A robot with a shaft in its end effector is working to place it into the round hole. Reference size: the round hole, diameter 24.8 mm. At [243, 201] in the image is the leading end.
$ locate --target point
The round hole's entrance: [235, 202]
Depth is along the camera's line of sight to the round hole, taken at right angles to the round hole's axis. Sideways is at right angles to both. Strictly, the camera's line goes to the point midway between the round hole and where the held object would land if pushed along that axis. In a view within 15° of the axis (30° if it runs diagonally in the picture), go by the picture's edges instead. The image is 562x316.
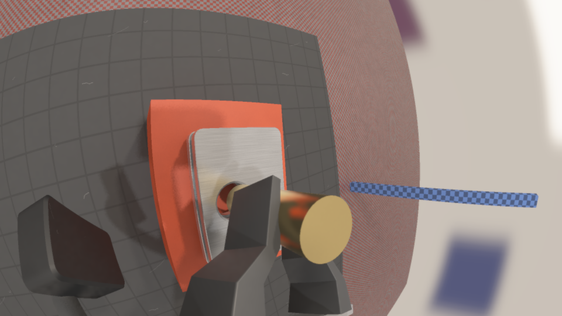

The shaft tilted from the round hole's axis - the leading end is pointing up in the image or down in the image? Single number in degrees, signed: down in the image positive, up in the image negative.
0

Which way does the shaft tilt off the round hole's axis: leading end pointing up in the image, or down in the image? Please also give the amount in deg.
0 degrees

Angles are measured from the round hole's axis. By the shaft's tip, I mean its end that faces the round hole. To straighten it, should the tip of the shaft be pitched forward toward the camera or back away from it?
The tip should be pitched forward toward the camera.

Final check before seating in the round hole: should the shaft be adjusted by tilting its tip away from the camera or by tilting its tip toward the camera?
It should be adjusted by tilting its tip 10° toward the camera.

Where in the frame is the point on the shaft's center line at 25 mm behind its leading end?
[259, 207]

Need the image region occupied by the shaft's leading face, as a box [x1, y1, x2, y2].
[226, 184, 259, 218]

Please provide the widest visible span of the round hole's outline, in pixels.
38

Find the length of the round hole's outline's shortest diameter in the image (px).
34

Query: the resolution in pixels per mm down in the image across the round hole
1.6

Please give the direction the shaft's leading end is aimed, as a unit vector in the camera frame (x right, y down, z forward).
[-0.50, 0.07, 0.86]

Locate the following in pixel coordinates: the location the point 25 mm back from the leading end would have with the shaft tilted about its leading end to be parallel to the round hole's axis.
[266, 210]

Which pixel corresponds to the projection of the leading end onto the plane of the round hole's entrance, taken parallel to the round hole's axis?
[238, 199]
